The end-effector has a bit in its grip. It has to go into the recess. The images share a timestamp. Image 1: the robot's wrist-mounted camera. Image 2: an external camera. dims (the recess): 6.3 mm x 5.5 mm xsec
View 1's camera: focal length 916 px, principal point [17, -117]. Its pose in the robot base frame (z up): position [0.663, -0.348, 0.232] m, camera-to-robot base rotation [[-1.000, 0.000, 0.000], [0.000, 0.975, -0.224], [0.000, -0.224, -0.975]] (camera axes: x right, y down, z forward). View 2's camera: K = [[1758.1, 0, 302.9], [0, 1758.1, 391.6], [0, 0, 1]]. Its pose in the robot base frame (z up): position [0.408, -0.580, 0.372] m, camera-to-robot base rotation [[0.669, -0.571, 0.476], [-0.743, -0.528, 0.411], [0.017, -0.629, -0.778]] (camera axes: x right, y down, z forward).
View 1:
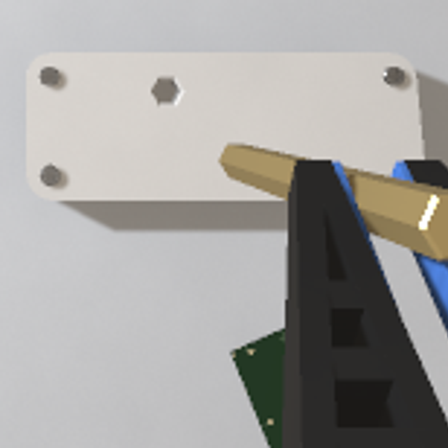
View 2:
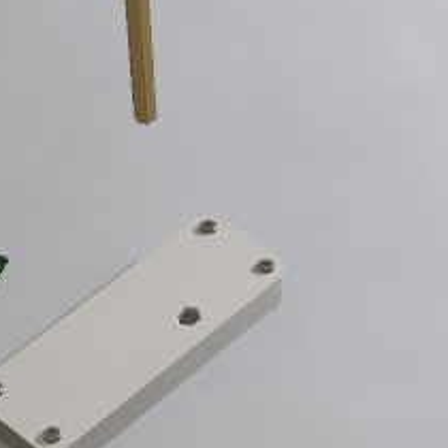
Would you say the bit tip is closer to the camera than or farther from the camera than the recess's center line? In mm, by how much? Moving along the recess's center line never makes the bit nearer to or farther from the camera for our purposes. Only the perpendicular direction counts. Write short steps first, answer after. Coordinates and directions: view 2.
Leading end at [145, 117], recess at [187, 315]
Gap along the axis ≈ 65.5 mm
Pushed straight in, it lands at [157, 295]
Its miss has a component of 21.8 px farther from the camera
Scale that way ≈ 2.71 px/mm
Offset = 21.8 / 2.71 = 8.0 mm
Final answer: Farther, 8.0 mm
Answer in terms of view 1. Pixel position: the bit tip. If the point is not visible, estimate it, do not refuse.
[236, 160]
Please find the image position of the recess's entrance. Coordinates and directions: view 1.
[167, 91]
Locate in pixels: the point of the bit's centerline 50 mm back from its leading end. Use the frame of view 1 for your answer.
[342, 193]
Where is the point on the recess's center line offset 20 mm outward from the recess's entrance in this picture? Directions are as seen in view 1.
[182, 91]
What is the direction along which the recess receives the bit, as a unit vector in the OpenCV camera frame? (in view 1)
[0.00, 0.22, 0.97]
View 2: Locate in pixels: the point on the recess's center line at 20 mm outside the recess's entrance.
[185, 265]
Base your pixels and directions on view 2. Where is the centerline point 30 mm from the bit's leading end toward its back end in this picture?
[138, 21]
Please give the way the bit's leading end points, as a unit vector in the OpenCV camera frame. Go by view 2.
[-0.02, 0.63, 0.78]
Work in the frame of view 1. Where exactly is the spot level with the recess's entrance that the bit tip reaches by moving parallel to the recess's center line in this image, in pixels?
[170, 140]
